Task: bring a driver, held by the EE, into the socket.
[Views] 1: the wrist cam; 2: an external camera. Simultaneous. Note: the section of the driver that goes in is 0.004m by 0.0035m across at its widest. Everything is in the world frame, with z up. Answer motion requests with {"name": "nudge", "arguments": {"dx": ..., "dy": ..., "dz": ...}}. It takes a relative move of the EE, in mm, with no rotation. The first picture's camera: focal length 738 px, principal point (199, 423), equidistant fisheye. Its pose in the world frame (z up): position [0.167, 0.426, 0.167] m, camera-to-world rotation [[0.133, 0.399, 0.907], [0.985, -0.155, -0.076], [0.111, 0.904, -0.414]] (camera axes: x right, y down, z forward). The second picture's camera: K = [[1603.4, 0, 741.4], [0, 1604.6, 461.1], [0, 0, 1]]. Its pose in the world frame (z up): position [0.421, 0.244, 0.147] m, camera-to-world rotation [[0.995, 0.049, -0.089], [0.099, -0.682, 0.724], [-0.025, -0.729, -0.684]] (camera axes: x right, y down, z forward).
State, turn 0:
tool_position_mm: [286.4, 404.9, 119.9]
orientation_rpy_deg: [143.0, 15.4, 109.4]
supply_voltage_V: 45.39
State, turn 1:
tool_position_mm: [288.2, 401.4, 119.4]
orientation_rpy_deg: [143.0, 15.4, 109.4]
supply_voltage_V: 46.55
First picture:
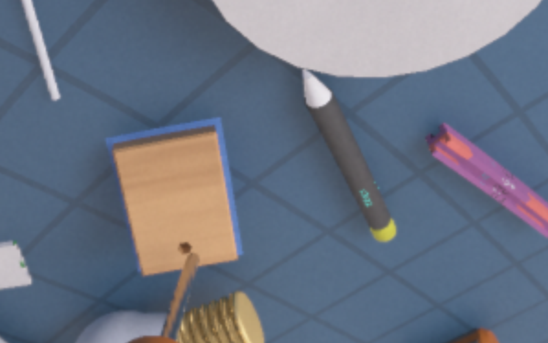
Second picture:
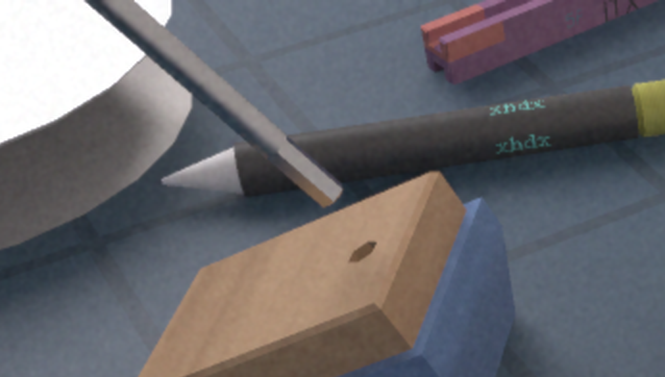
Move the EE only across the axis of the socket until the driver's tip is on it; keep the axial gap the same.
{"name": "nudge", "arguments": {"dx": 0.0, "dy": -2.6, "dz": 0.0}}

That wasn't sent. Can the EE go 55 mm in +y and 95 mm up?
{"name": "nudge", "arguments": {"dx": 0.0, "dy": 55.0, "dz": 95.0}}

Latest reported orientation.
[143.0, 15.4, 109.4]

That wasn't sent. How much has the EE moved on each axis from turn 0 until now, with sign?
[1.8, -3.5, -0.5]
